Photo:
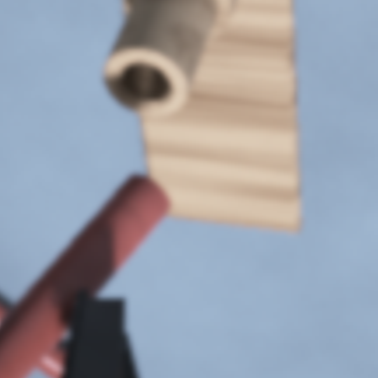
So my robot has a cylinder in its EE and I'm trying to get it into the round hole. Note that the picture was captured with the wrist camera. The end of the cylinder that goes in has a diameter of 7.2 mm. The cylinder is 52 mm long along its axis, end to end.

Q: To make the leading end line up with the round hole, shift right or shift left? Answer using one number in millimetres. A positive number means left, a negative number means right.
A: 5.9

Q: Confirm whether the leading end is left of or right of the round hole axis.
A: right

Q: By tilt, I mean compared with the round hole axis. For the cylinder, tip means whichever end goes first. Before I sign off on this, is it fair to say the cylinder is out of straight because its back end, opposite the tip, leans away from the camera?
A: Yes

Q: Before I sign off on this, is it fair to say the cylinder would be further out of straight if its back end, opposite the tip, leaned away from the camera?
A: Yes

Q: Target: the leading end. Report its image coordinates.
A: (148, 194)

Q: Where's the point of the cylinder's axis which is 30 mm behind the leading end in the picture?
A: (13, 348)

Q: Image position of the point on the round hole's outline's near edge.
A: (150, 67)

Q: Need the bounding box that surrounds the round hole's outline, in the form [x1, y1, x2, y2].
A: [119, 65, 169, 105]

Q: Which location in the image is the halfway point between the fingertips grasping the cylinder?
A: (16, 324)

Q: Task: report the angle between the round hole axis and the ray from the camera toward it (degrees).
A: 45°

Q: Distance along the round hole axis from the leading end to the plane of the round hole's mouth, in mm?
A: 20.0 mm

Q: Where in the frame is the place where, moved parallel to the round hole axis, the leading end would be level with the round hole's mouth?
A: (185, 95)

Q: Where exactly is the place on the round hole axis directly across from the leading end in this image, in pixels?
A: (104, 184)
